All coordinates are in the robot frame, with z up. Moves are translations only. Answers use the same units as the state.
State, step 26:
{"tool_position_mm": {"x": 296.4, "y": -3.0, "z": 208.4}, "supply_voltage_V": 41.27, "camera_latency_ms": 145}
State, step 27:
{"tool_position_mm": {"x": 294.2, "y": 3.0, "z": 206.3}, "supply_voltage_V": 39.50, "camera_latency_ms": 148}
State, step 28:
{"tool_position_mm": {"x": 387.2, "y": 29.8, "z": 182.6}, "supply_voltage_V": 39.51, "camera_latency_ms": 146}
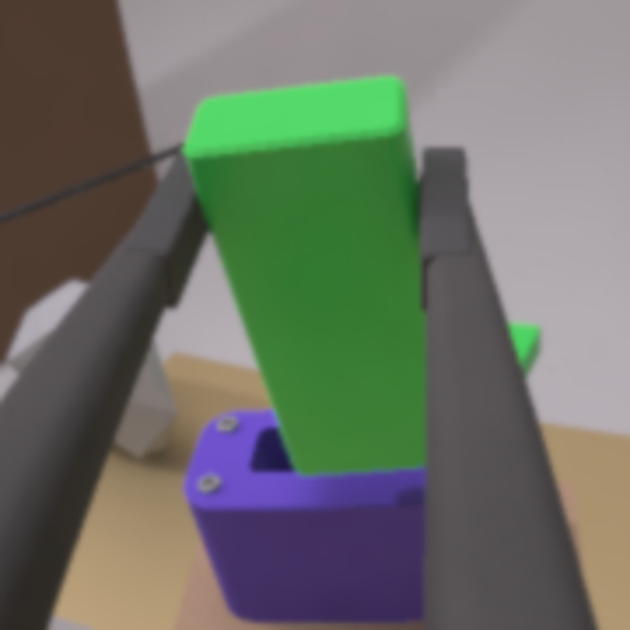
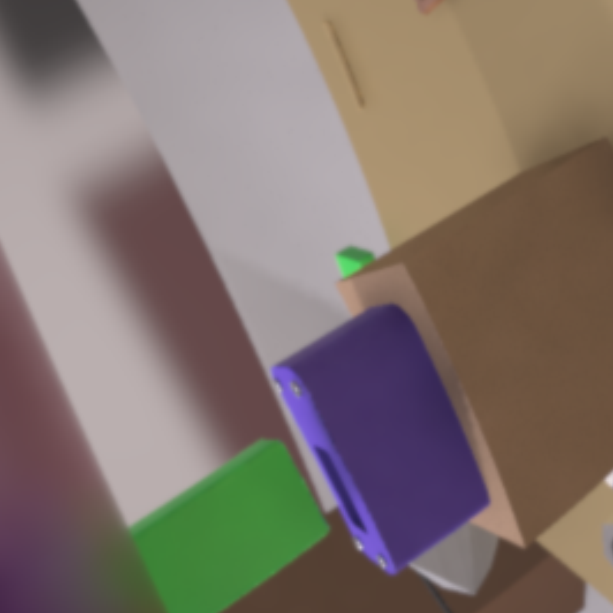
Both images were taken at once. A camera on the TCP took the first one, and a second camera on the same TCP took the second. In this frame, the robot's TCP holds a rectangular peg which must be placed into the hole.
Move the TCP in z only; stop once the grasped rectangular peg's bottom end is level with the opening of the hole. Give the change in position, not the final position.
{"x": 0.0, "y": 0.0, "z": -12.4}
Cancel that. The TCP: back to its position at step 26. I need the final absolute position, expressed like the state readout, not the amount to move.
{"x": 296.4, "y": -3.0, "z": 208.4}
